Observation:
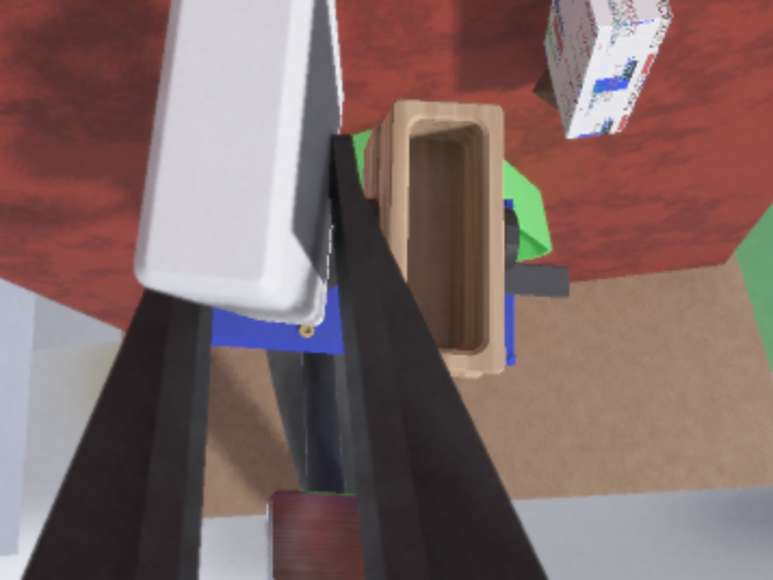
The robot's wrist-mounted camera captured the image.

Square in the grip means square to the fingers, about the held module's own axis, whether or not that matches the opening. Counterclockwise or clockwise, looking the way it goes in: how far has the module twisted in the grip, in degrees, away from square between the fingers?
clockwise, 7.0 degrees
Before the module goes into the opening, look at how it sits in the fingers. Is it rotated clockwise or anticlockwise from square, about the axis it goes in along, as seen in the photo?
It's rotated clockwise from square.
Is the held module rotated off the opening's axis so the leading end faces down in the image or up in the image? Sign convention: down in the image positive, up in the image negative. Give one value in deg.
+0.5
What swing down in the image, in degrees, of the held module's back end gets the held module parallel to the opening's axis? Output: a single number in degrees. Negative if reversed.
+0.5
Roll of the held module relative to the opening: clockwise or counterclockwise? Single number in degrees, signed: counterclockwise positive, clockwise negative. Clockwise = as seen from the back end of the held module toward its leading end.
-2.4
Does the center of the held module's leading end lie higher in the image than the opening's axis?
yes
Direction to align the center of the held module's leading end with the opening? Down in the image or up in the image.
down
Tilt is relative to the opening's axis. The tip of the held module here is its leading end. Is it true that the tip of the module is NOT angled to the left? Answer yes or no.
yes
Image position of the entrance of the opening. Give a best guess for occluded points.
[446, 230]
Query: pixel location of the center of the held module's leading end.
[298, 201]
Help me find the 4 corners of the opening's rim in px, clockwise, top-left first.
[410, 116], [484, 121], [485, 351], [406, 346]
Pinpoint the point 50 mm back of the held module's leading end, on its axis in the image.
[266, 130]
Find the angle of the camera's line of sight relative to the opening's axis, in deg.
13.8°
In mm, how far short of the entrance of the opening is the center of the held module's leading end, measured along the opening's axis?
Can't tell exactly from nearly end-on: probably 8 to 26 mm. A side view would help.
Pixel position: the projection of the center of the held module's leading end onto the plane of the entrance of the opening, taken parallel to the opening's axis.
[296, 213]
